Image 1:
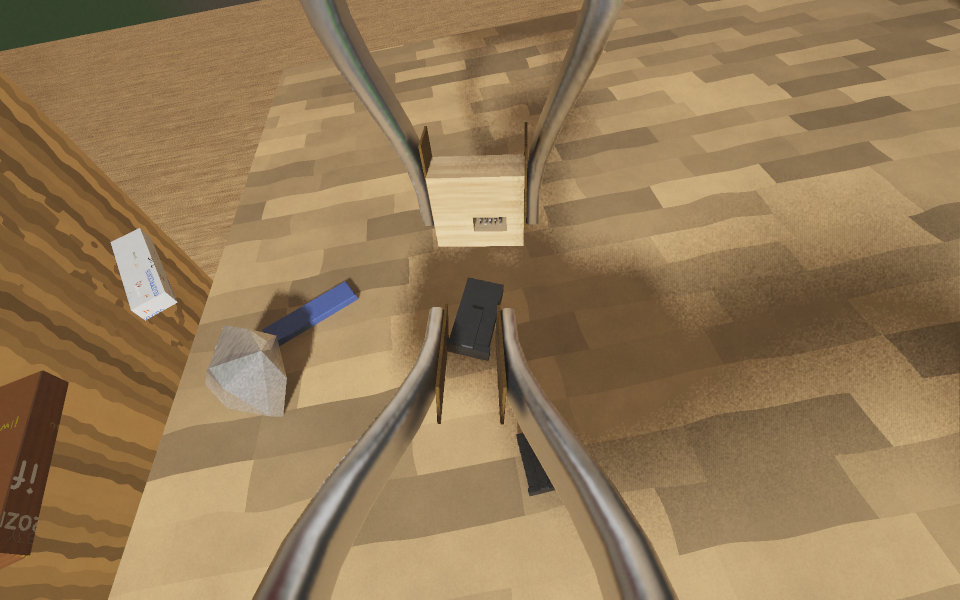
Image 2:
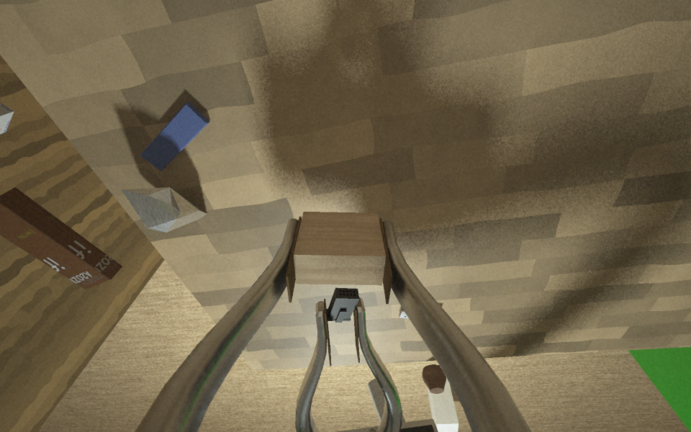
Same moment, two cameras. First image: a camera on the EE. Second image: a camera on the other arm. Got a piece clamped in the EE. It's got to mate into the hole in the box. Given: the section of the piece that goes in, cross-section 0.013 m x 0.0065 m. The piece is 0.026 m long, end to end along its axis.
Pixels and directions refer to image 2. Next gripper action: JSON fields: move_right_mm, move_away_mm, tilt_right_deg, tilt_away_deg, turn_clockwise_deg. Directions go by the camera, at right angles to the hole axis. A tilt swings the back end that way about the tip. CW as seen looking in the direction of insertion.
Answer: {"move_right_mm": 0.1, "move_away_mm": -3.3, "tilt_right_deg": 11, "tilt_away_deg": -11, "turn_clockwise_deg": -6}
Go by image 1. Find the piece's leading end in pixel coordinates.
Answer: (485, 285)
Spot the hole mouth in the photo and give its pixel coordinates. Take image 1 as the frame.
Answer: (489, 224)
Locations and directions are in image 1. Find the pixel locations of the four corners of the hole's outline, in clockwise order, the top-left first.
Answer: (472, 217), (506, 217), (506, 231), (474, 231)
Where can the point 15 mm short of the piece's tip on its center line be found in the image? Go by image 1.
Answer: (475, 321)
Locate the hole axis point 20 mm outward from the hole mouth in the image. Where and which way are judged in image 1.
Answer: (487, 257)
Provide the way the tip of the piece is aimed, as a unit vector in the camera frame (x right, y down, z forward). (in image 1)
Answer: [0.24, -0.85, 0.47]
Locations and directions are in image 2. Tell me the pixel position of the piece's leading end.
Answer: (347, 293)
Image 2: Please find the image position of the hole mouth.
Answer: (349, 252)
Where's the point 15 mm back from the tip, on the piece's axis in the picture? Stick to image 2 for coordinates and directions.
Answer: (341, 306)
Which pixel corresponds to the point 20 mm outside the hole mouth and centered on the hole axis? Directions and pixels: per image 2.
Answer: (348, 282)
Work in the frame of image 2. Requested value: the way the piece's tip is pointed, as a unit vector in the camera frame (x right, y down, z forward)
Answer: [0.21, -0.70, -0.68]
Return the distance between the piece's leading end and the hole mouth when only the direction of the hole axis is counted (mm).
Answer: 31 mm
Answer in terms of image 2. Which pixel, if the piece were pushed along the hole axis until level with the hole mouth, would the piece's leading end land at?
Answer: (349, 248)
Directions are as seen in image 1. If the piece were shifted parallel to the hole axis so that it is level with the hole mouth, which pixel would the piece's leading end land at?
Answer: (490, 230)
